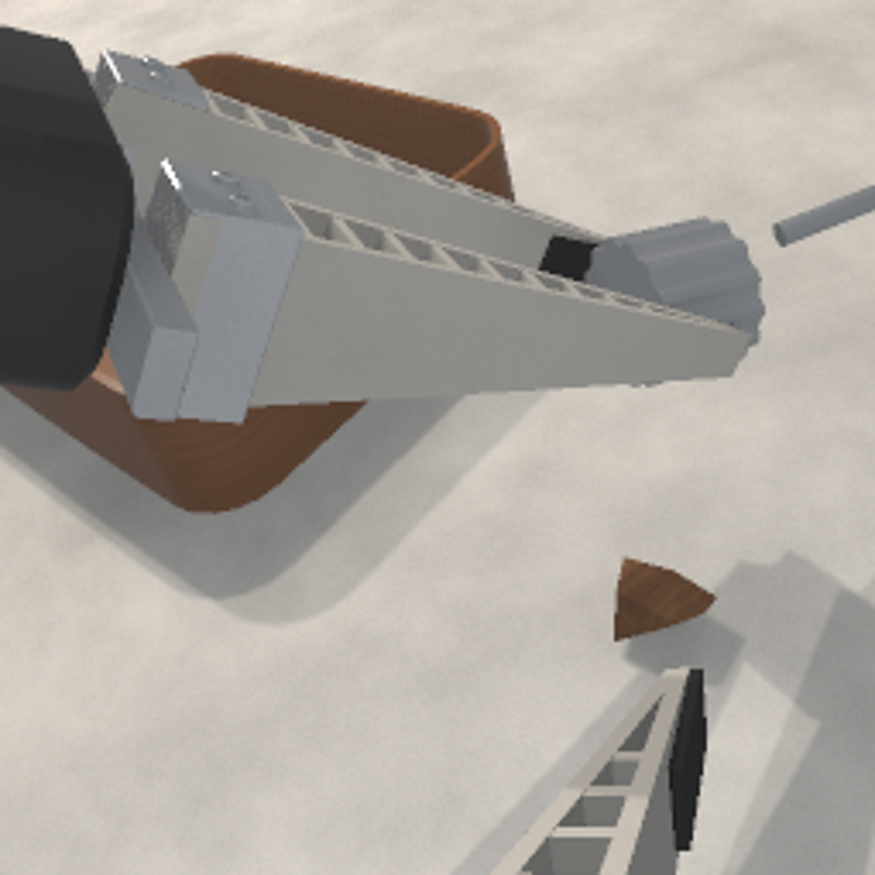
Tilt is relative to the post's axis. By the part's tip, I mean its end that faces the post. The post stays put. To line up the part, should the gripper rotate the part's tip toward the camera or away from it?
Rotate the tip 14.0° toward the camera.
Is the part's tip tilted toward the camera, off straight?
No.
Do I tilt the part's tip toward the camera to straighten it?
Yes.
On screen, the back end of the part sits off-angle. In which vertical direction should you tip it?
Down
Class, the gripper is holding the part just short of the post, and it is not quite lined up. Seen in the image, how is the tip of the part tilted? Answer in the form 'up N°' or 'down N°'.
down 6.6°
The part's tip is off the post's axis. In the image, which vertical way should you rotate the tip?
Up
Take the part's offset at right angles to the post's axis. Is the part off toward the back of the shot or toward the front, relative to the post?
Toward the back
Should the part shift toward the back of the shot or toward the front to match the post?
Toward the front
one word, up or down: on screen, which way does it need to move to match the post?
up
